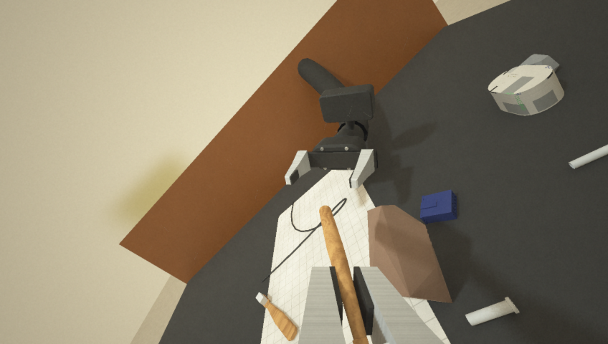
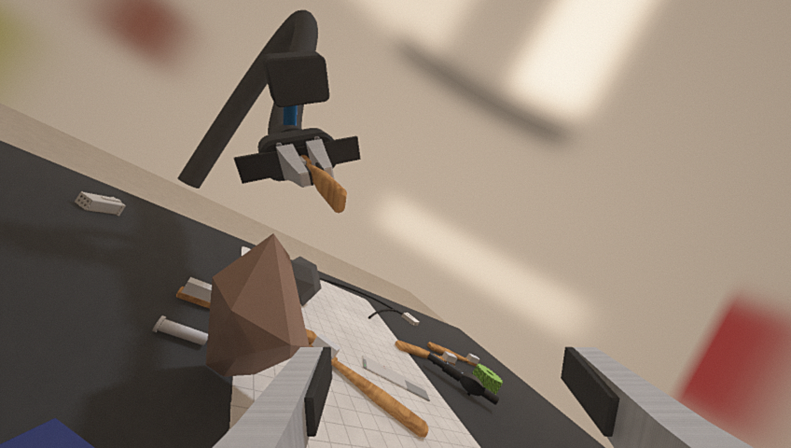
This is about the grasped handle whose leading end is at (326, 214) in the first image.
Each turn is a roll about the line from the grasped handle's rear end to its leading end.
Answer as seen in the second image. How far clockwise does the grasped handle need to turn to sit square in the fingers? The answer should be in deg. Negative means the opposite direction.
-17
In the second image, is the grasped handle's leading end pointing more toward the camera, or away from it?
Toward
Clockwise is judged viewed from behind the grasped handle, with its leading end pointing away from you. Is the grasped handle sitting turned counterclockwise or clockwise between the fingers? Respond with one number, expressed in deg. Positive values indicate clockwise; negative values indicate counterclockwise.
-17
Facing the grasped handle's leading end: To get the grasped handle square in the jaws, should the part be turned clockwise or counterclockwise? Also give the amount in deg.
17° counterclockwise
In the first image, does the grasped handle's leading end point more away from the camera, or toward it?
Away
